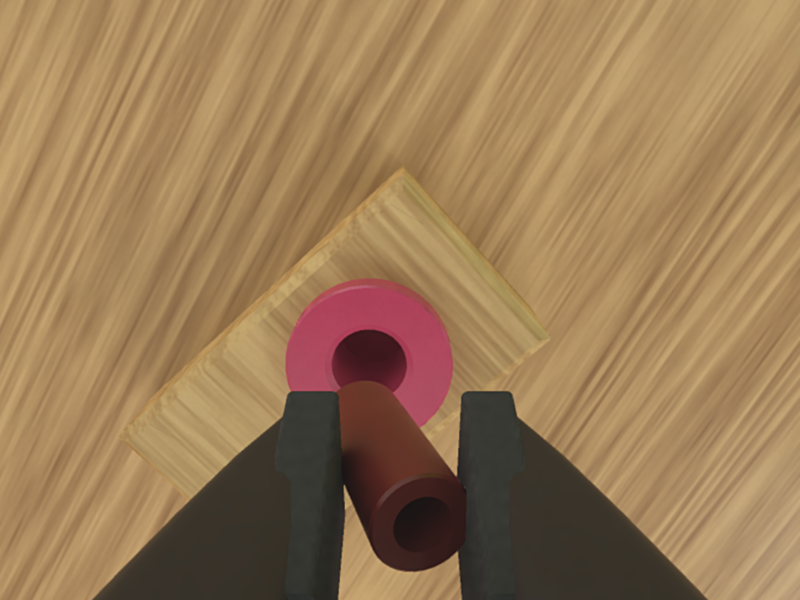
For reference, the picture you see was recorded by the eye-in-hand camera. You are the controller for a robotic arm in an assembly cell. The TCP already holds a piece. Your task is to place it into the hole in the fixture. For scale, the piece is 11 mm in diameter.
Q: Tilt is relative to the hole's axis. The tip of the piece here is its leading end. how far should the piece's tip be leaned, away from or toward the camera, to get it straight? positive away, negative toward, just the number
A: -2°
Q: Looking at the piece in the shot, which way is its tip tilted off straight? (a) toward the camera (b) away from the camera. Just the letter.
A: b
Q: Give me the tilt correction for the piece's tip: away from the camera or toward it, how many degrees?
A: Toward the camera, 2°
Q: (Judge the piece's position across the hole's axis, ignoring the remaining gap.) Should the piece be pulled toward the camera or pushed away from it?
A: pushed
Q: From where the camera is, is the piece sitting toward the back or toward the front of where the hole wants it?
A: front
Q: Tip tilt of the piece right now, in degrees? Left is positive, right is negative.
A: +16°
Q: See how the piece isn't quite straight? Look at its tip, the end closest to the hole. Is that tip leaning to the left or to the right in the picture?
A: Left
